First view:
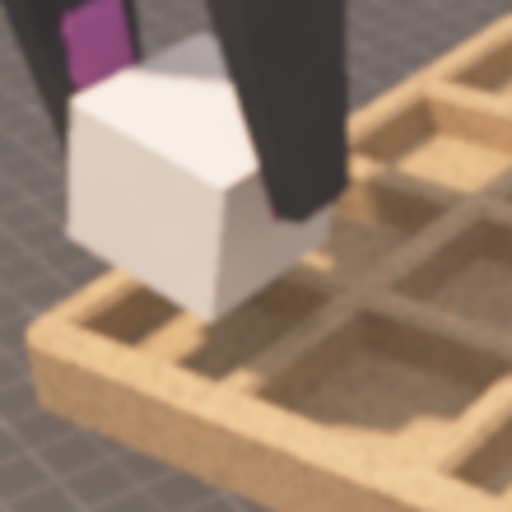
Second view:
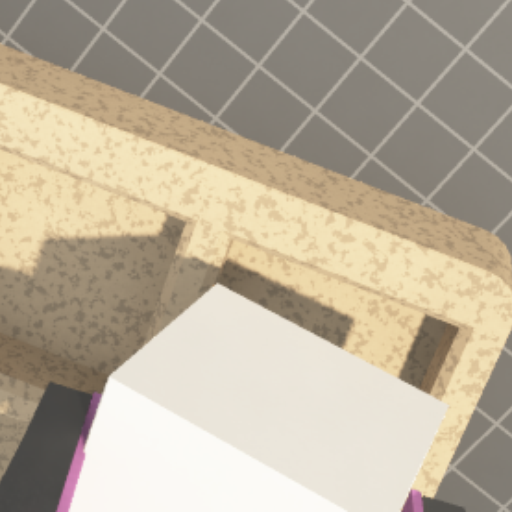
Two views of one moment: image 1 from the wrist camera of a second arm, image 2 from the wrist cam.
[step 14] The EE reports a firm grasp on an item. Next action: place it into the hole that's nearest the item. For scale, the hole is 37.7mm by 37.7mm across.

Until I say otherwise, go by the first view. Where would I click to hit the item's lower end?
(199, 239)
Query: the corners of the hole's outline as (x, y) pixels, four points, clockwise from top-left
(75, 320), (195, 240), (334, 290), (218, 377)
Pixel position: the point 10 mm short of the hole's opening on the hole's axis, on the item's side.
(201, 263)
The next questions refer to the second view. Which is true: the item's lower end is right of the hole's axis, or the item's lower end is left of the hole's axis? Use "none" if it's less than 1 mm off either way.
none
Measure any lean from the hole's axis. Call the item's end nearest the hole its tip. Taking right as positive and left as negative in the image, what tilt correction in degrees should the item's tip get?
-13°
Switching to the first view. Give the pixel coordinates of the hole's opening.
(206, 305)
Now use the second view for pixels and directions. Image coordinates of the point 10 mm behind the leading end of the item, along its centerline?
(261, 481)
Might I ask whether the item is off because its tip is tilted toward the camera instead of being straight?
No
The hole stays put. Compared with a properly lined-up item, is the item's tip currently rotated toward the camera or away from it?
The tip is rotated 2° away from the camera.
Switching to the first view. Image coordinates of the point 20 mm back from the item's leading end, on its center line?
(207, 157)
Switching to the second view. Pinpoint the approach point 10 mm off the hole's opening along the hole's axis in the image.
(293, 424)
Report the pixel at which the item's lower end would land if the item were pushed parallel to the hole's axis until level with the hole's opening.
(301, 388)
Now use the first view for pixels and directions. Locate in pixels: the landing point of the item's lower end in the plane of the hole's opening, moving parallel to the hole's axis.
(207, 305)
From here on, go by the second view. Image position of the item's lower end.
(287, 446)
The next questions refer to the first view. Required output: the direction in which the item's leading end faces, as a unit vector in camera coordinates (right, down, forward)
[-0.16, 0.72, 0.68]
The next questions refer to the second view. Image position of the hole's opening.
(302, 388)
